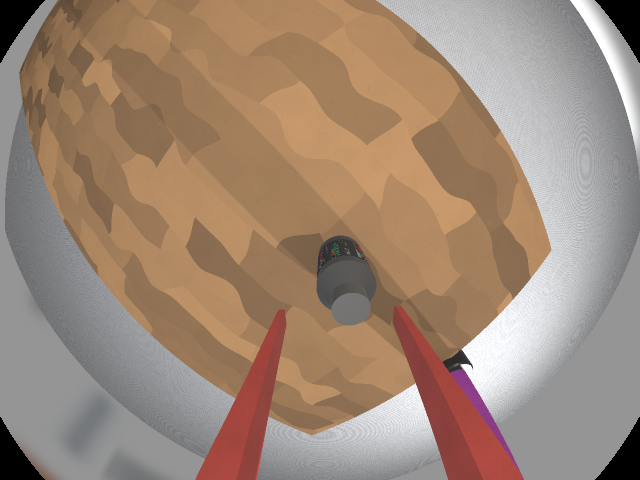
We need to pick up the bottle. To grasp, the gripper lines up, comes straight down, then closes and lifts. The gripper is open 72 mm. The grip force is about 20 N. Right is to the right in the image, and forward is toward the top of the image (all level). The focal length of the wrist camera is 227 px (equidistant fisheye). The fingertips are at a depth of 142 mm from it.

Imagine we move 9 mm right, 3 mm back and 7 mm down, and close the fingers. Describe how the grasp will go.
The fingers miss it, and close on air.
